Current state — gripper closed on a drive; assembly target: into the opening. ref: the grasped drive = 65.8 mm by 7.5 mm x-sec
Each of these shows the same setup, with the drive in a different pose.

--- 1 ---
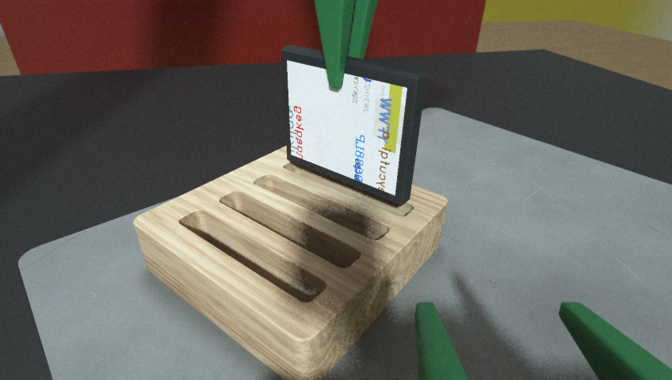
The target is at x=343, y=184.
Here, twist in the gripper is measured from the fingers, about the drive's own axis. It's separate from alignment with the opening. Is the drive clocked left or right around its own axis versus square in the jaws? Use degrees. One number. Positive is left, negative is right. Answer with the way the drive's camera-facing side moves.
0.0

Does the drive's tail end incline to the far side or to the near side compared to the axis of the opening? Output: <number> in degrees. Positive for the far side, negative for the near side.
0.0
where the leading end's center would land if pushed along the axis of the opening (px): x=343, y=184

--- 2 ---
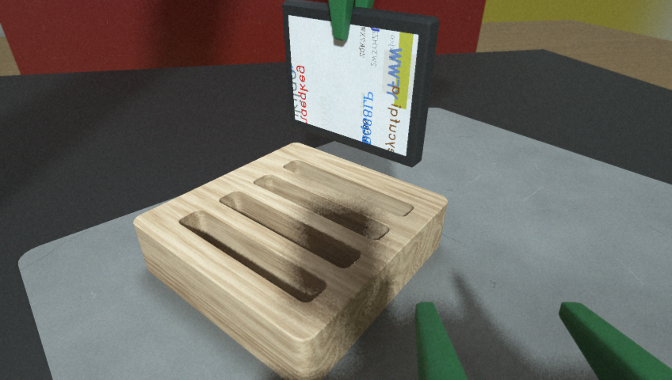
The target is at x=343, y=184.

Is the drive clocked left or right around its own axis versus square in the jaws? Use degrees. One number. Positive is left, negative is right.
-0.1

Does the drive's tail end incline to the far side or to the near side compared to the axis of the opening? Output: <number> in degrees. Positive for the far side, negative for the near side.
-1.9
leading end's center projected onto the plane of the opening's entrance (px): x=348, y=184

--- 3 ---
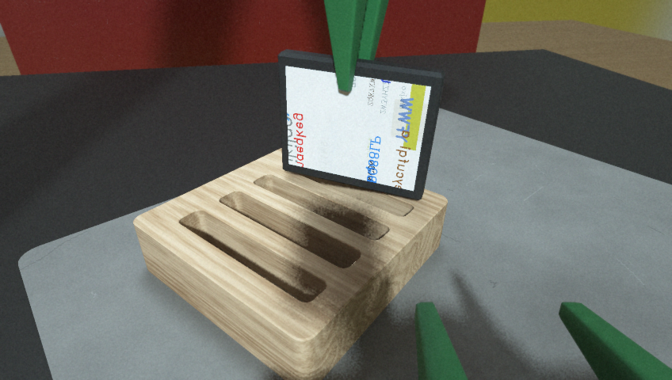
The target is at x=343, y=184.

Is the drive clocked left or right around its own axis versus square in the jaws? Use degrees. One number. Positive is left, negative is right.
-14.7

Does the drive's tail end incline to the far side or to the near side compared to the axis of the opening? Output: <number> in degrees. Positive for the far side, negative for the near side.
-0.9
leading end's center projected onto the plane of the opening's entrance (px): x=350, y=187

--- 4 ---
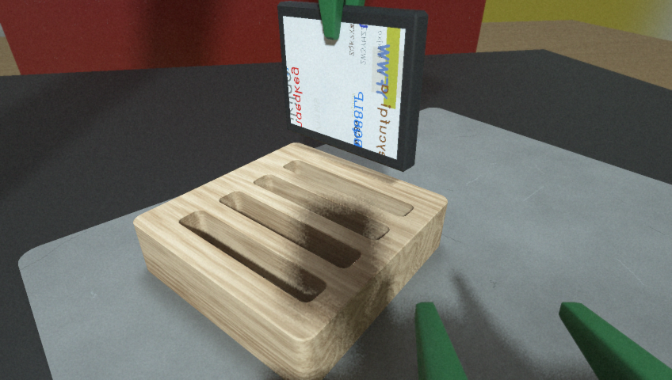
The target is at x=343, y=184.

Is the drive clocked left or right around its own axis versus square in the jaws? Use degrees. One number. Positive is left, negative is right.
4.9

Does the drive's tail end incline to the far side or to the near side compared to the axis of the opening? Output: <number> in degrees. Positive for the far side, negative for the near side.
1.7
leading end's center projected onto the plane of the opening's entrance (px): x=342, y=191

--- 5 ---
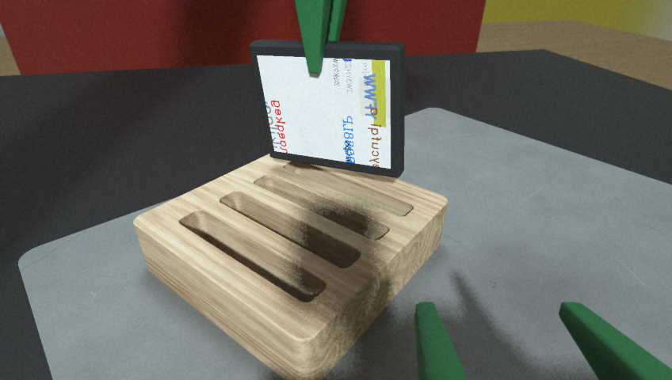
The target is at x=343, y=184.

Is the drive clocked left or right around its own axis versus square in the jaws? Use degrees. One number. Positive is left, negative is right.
0.0

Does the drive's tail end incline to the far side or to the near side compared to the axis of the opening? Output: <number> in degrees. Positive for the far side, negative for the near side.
-0.9
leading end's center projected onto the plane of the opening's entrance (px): x=333, y=180

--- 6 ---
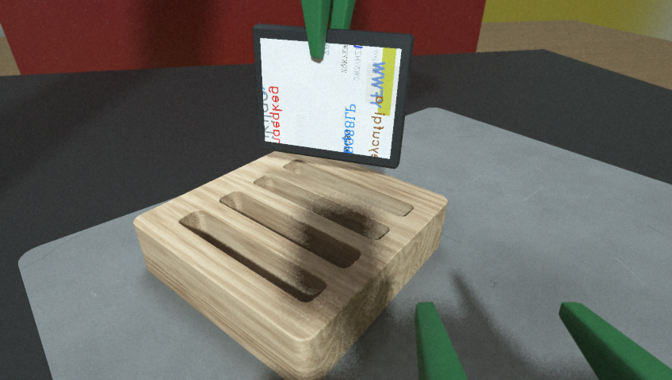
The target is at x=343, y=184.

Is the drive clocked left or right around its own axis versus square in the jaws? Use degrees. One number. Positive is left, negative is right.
-21.4

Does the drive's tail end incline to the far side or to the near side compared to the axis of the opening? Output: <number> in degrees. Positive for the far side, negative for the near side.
4.3
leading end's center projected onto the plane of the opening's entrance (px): x=327, y=179

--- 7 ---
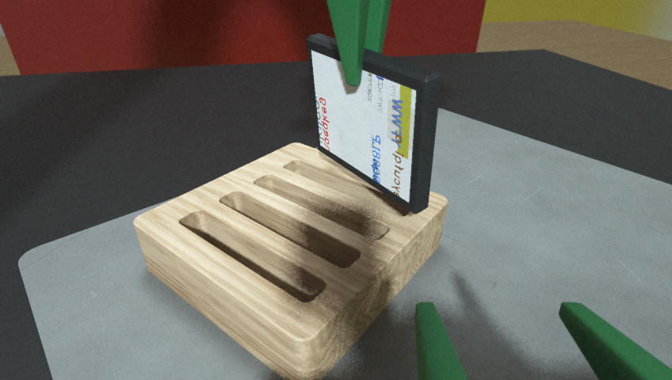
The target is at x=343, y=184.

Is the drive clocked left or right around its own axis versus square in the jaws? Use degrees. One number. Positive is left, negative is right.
18.8

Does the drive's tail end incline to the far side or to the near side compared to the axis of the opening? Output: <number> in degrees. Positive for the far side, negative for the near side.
-5.4
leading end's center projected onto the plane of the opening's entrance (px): x=365, y=192

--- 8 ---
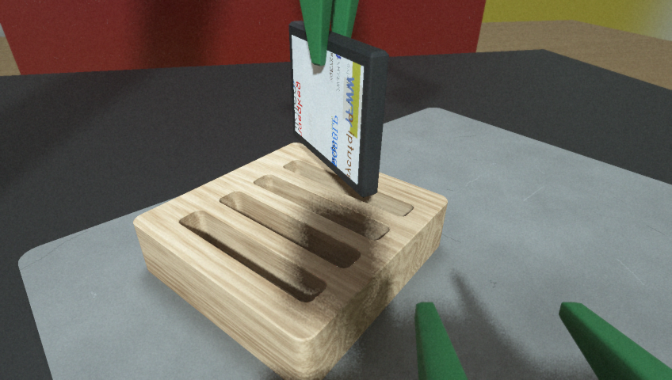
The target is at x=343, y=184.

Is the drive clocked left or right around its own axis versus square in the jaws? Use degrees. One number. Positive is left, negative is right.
23.1

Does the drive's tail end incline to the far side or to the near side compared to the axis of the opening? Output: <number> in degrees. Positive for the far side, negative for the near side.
0.0
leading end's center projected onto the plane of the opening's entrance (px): x=329, y=184
